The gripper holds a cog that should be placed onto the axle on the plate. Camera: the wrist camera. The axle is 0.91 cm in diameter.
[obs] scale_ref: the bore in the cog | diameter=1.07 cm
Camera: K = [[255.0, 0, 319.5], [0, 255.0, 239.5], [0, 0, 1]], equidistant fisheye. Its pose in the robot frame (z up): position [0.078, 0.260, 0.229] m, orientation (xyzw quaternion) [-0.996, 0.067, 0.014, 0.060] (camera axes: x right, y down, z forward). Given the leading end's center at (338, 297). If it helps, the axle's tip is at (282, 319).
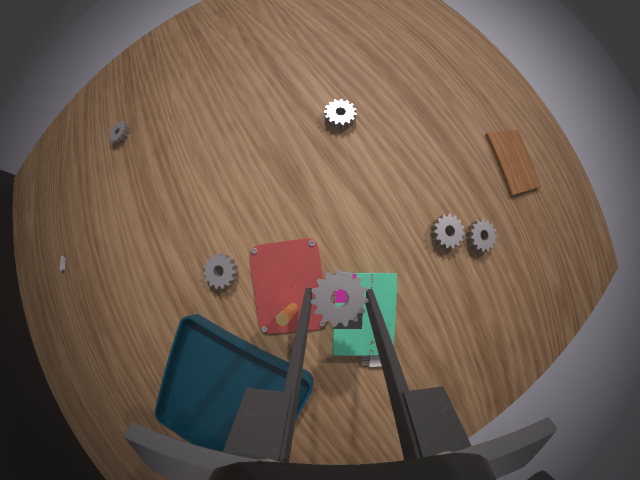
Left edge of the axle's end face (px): (275, 319)
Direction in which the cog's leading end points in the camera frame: [0.03, 0.15, 0.99]
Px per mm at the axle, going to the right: 1.4
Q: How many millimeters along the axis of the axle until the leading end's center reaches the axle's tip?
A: Can't tell exactly from this far: probably 8 to 26 mm. A closer look would settle it.
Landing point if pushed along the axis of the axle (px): (337, 294)
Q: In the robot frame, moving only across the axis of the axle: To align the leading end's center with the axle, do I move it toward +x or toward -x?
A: -x
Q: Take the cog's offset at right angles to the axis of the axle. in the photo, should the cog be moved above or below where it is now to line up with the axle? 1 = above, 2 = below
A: 2
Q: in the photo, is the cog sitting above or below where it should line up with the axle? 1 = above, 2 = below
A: 1
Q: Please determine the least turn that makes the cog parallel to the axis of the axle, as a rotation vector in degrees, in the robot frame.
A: [2, -1, 0]
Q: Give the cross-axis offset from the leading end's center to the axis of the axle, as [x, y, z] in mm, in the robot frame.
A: [-39.9, -12.6, 0.0]
